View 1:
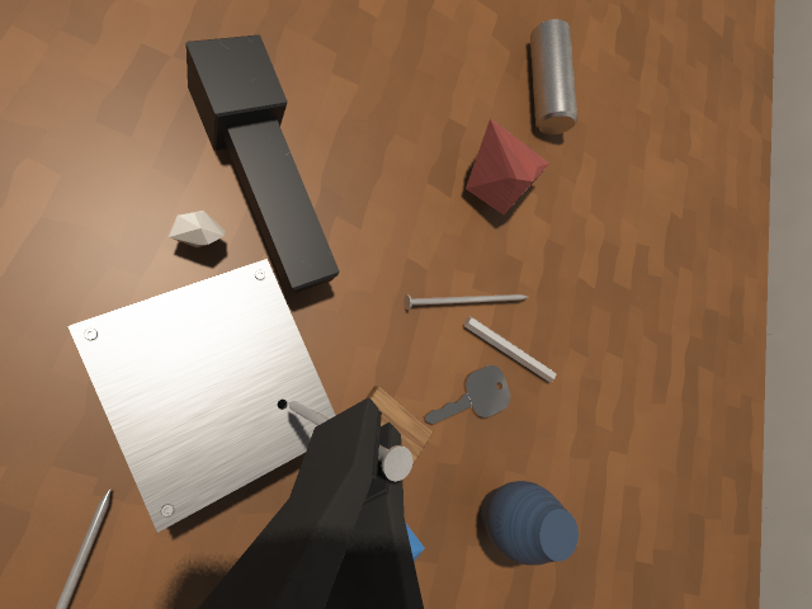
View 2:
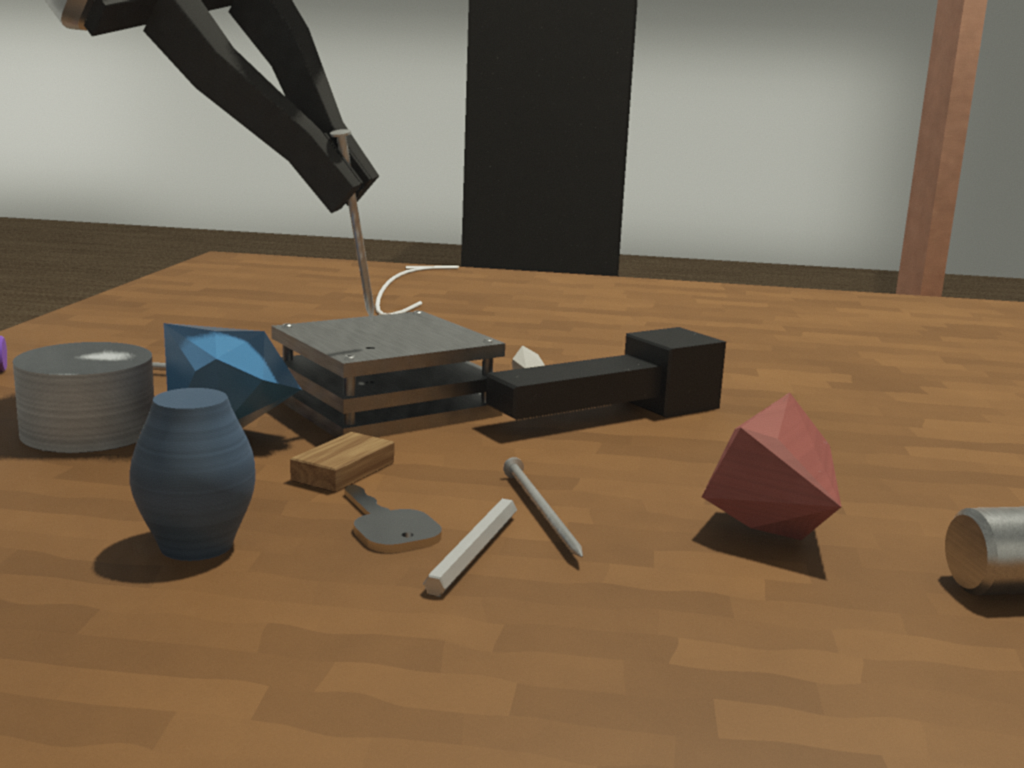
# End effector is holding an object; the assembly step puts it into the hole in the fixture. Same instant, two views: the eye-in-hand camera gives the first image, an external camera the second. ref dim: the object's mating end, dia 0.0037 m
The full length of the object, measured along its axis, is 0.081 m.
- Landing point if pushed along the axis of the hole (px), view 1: [284, 402]
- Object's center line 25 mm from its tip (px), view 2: [362, 265]
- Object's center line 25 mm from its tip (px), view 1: [313, 416]
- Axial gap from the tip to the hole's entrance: 12.3 mm
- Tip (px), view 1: [289, 403]
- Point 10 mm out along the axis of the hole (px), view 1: [286, 404]
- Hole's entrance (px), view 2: [370, 348]
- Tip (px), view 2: [372, 320]
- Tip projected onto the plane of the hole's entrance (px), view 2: [371, 348]
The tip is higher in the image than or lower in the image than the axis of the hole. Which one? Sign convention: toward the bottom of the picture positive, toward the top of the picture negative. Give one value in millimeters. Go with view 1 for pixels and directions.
-0.7
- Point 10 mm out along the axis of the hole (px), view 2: [370, 325]
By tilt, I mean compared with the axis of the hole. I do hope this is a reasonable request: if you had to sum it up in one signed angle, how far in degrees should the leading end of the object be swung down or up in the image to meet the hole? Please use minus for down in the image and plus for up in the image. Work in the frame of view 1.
-9.4°
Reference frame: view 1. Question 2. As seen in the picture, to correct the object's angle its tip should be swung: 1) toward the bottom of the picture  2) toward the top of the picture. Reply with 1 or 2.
1
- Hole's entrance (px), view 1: [282, 404]
